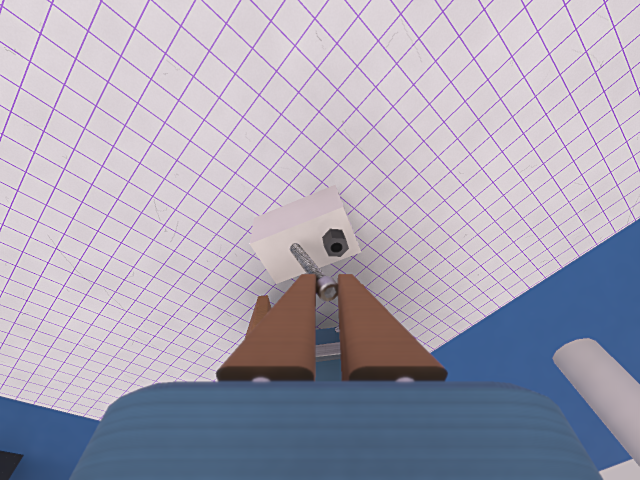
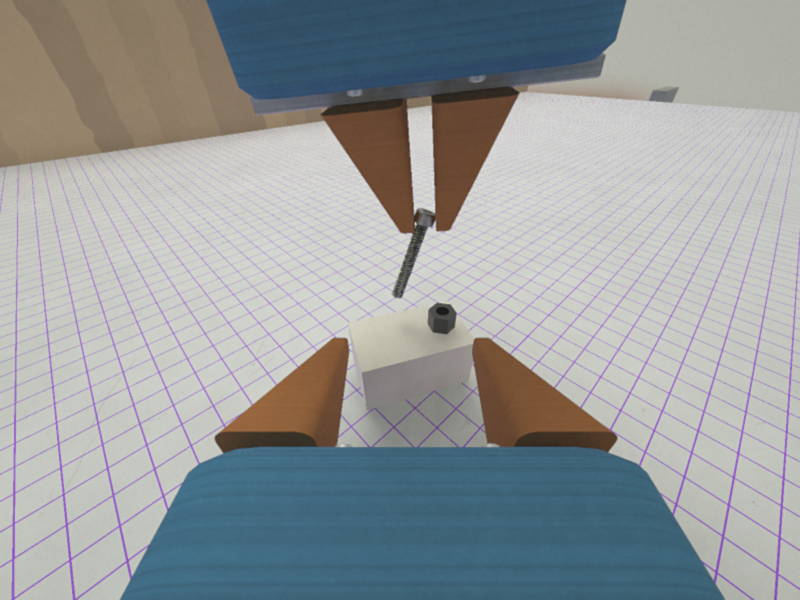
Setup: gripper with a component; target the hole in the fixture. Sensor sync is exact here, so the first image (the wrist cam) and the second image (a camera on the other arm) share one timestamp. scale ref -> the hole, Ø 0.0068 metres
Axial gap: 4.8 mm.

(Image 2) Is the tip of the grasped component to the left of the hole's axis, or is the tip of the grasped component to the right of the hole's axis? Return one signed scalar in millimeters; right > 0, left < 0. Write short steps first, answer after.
Tip at x=396, y=295, hole at x=442, y=311
Gap along the axis ≈ 4.8 mm
Pushed straight in, it lands at x=397, y=303
Its miss has a component of 45.8 px left
Scale that way ≈ 1.99 px/mm
Offset = 45.8 / 1.99 = 23.0 mm
=> -23.0
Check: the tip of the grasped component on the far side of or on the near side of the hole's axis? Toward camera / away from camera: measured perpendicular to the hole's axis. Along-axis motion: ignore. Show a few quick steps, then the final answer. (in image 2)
Image 2: tip at x=396, y=295, hole at x=442, y=311
Image 1: tip at x=294, y=247, hole at x=336, y=247
Let g be the gap along the axis, d the offset away from image 2's camera, and s the offset to the right in image 2
s ≈ -23.0 mm
In image 2 it looks 5.3 mm out along the axis: 0.76 g + 0.64 d + 0.06 s = 5.3
In image 1 it looks -5.2 mm out along the axis: 0.6 g - 0.78 d + 0.19 s = -5.2
Solving: g = 4.8 mm, d = 4.7 mm
=> far side
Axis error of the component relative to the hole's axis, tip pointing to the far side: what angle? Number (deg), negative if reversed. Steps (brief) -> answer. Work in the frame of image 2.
If it were straight, the component would be seen about 52° from end-on
It's seen about 61° from end-on
Its tail end leans 61 - 52 = 9° to the far side, so its tip points to the near side
=> -9
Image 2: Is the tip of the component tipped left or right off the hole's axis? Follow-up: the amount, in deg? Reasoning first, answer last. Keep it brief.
Tip at x=396, y=295
30 mm back along its center line: x=416, y=241
If it were straight, that would be at x=395, y=241
The difference has a component of 20.1 px right
At about 2.23 px/mm, that's 20.1 / 2.23 = 9.0 mm
Its tail end leans asin(9.0 / 30) = 17° that way, so its tip points left
=> 17° left
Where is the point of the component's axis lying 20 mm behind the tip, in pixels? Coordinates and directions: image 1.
x=308, y=265
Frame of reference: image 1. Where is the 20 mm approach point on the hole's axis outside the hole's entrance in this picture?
x=342, y=270
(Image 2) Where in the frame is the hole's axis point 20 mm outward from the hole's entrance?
x=445, y=277
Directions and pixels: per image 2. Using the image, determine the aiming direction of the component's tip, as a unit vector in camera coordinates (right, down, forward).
[-0.31, 0.81, 0.49]
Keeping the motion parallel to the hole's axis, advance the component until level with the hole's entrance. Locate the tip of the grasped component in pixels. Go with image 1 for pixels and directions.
x=294, y=242
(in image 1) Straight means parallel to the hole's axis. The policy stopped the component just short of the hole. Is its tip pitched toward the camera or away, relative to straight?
Its tip is pitched away from the camera.
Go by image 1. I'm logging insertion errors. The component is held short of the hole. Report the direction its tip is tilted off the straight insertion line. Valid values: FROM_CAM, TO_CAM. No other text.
FROM_CAM
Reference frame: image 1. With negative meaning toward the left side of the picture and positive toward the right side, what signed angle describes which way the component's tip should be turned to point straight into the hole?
+18°
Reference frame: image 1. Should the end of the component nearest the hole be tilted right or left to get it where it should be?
right
